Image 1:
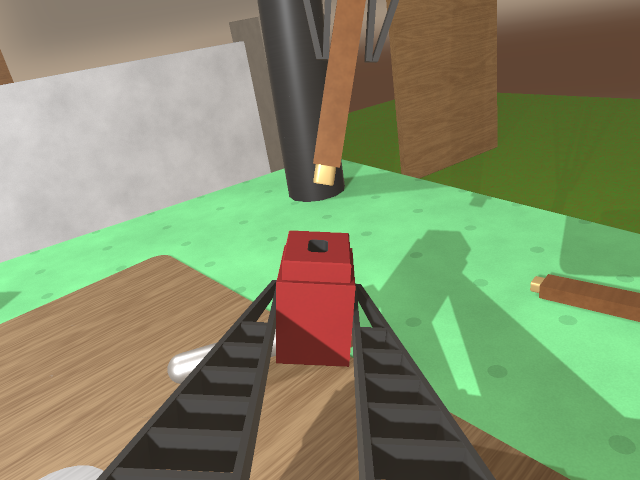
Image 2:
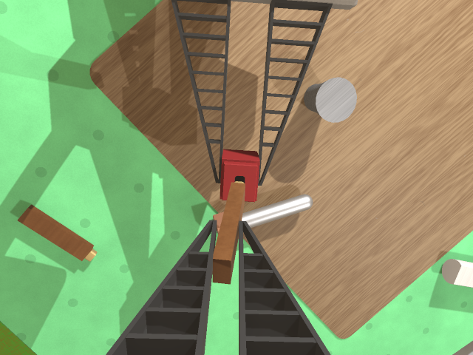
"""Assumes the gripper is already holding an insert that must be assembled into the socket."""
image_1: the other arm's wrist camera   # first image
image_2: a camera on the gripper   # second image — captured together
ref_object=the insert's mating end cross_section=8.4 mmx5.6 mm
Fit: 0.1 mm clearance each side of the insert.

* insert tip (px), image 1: (323, 183)
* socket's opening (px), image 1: (318, 245)
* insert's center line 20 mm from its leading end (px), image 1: (334, 110)
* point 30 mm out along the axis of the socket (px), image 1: (322, 147)
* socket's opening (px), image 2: (239, 183)
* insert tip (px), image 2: (239, 187)
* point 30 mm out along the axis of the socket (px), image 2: (240, 200)
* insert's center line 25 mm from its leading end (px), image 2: (233, 216)
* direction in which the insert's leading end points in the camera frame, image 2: [0.11, -0.50, 0.86]
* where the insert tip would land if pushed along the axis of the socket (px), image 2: (238, 177)
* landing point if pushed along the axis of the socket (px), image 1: (320, 251)
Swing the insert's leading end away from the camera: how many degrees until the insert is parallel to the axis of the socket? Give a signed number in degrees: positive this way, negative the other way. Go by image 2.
+15
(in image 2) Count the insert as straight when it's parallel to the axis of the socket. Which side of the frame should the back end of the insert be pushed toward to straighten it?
Right
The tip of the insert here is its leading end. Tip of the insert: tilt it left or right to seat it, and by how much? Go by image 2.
Left by 7°
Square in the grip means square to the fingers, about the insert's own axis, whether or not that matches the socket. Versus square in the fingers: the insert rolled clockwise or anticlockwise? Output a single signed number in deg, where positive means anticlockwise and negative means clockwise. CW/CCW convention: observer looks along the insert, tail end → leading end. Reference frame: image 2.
0
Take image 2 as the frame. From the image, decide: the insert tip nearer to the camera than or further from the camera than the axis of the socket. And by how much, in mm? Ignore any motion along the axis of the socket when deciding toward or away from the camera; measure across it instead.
3.7 mm nearer
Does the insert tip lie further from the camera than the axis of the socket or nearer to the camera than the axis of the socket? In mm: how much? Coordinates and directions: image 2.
3.7 mm nearer
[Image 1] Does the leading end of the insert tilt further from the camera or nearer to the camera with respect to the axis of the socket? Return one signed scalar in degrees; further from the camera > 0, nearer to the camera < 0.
-15
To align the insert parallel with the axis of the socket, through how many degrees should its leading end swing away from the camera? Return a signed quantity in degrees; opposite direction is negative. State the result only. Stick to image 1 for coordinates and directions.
+15
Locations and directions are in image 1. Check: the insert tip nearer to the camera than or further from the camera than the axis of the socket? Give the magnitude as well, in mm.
3.7 mm nearer
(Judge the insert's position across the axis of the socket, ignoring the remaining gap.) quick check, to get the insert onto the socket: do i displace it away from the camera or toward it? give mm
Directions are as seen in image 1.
away from the camera, 3.7 mm
